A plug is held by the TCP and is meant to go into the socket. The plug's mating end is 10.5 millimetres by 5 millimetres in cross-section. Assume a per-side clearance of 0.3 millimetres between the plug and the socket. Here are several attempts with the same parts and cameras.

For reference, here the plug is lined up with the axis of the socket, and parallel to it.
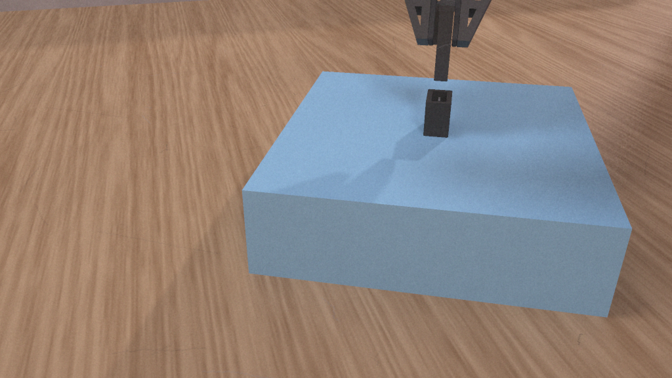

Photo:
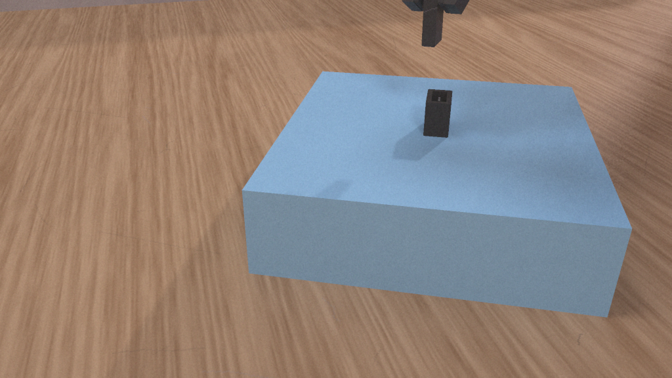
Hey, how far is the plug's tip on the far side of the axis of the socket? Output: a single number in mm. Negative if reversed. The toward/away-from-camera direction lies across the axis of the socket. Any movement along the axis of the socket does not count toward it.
1.4
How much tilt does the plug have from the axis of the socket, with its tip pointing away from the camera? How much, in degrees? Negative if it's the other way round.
0
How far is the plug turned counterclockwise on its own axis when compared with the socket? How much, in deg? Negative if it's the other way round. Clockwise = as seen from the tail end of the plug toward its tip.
-11
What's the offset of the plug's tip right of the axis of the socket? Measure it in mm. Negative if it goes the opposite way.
-4.5
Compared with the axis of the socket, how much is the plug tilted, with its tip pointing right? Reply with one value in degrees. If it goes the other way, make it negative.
1
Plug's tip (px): [431, 43]
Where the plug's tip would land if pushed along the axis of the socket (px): [427, 94]

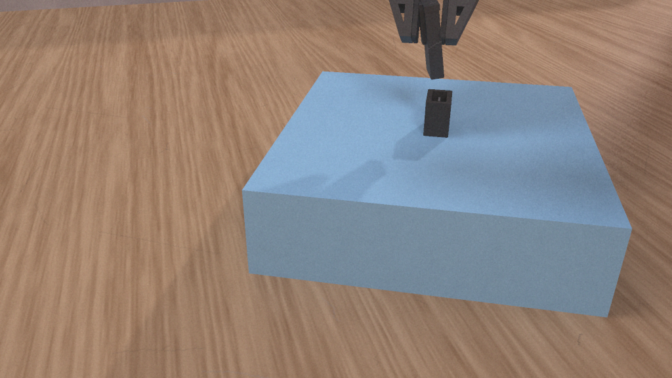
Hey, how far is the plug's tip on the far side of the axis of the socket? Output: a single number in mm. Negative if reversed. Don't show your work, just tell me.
0.1
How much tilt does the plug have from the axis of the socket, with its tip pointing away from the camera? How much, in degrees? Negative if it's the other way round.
5
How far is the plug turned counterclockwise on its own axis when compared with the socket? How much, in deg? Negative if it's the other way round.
13
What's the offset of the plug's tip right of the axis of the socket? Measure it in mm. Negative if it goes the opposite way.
-2.3
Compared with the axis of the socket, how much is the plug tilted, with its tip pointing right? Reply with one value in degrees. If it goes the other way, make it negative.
9
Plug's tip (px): [435, 73]
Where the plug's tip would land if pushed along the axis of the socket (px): [433, 95]

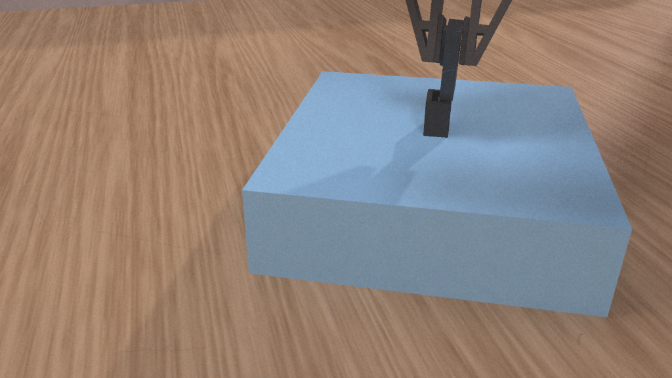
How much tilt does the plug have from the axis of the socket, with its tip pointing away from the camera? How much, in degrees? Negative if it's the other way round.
15
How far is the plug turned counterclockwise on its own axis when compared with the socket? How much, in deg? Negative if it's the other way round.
-3
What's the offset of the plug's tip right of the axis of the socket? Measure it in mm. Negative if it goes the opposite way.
2.9
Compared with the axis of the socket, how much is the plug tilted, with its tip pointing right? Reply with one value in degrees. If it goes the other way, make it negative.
-1
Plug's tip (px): [447, 93]
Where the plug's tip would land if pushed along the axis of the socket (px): [447, 96]
